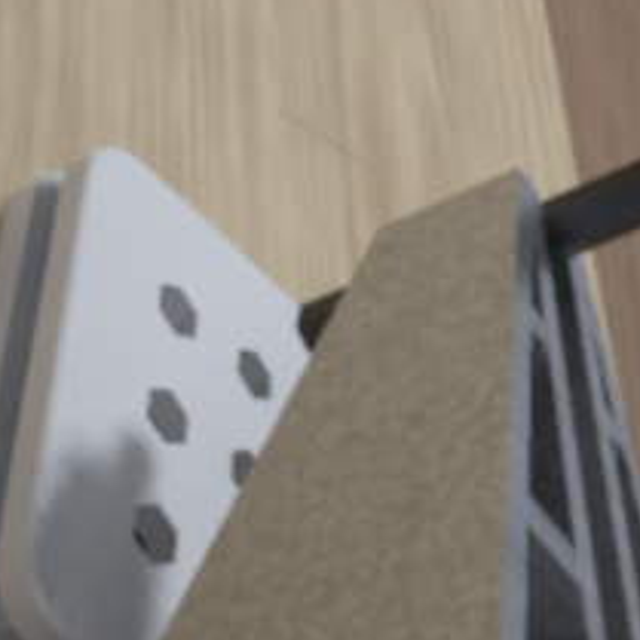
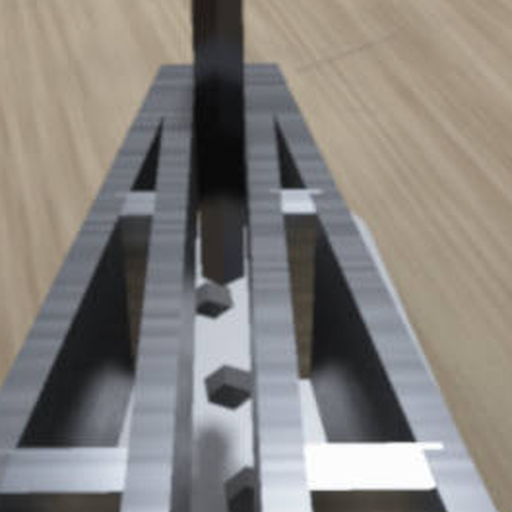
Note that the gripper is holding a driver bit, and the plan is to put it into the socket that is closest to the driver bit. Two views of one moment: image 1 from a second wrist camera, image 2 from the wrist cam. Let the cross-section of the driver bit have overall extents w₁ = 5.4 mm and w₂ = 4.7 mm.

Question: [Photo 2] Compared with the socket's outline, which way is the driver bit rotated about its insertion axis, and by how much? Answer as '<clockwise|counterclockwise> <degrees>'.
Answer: clockwise 10
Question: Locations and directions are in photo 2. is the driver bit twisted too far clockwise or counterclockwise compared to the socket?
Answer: clockwise
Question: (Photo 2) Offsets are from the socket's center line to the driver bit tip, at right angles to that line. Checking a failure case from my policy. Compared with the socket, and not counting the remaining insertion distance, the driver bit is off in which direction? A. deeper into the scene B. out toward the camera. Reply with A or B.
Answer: A
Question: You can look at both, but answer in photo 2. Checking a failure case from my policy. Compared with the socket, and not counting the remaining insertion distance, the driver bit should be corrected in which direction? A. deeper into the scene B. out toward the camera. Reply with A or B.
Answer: B
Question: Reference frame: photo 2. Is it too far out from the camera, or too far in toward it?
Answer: Too far out from the camera, 3 mm.
